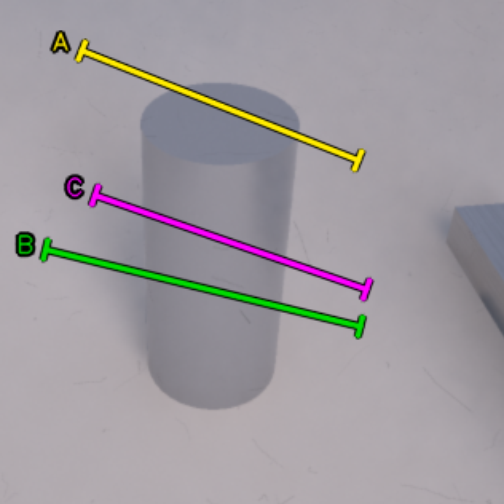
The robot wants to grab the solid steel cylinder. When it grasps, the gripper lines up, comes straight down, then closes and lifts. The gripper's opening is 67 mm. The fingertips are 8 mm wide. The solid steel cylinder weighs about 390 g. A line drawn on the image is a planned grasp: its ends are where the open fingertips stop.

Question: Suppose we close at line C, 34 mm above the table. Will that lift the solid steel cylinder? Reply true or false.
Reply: true
